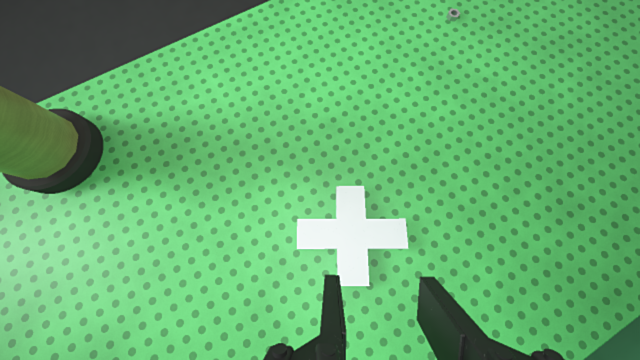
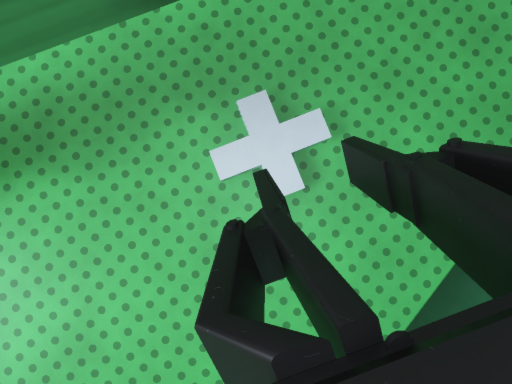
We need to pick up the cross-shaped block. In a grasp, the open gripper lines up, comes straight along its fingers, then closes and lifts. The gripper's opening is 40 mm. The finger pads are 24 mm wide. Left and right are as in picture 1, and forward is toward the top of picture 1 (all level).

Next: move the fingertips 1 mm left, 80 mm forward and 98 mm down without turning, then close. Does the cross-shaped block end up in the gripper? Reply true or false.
false

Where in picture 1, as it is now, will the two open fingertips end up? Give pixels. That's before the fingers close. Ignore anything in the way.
(330, 190) and (372, 191)

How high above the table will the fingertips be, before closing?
24 mm

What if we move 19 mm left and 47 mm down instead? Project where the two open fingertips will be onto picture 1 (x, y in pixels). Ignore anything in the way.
(306, 287) and (365, 288)

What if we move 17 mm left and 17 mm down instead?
(306, 292) and (376, 293)
